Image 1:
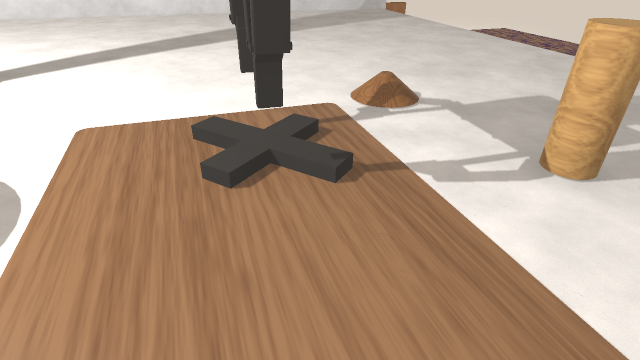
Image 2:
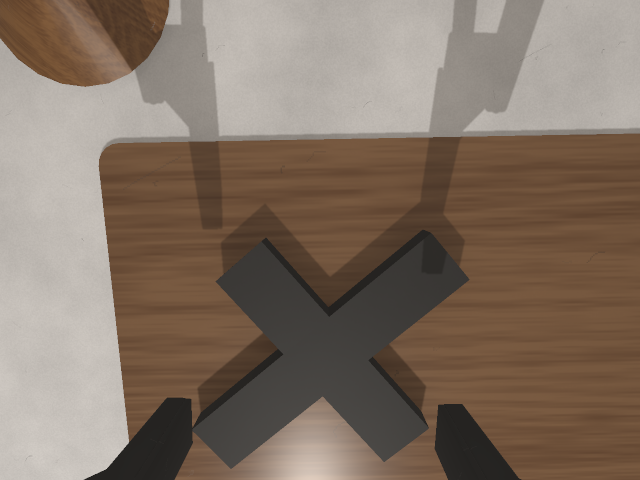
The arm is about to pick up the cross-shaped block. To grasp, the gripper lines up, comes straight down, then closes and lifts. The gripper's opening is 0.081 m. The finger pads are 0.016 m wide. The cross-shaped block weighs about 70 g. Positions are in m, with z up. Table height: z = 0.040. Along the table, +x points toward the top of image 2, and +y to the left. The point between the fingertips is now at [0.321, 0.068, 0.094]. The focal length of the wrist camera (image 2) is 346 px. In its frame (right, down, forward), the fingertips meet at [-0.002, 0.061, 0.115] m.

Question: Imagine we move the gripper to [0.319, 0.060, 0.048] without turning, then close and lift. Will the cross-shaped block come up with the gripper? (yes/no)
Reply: yes

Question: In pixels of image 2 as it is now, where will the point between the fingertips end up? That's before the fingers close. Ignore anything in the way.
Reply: [333, 362]

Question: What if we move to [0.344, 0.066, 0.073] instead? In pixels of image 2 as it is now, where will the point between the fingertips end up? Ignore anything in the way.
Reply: [320, 333]

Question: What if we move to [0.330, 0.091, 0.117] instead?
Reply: [226, 452]

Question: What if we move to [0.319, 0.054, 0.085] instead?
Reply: [355, 412]

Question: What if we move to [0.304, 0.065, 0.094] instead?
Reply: [323, 468]
